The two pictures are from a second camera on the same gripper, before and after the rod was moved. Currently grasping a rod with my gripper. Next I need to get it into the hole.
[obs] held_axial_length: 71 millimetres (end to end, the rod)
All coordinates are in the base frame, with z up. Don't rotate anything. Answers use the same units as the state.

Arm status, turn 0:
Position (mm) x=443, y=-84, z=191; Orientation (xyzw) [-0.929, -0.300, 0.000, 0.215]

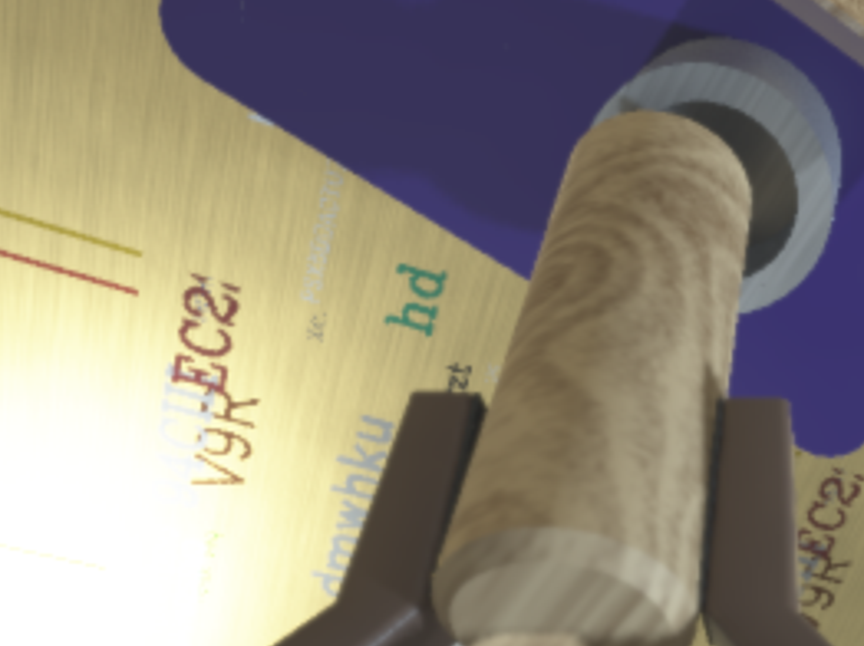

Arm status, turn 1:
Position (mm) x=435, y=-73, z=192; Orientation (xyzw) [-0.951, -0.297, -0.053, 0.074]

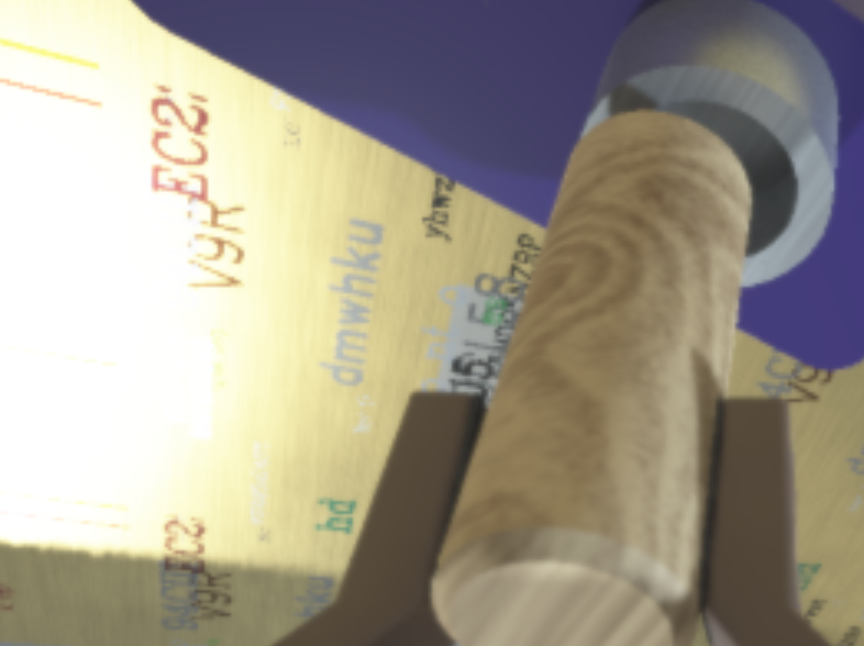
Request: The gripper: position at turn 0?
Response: x=443, y=-84, z=191

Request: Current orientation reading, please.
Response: [-0.951, -0.297, -0.053, 0.074]

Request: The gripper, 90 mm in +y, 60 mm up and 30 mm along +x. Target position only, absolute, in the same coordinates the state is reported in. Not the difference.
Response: x=465, y=17, z=252
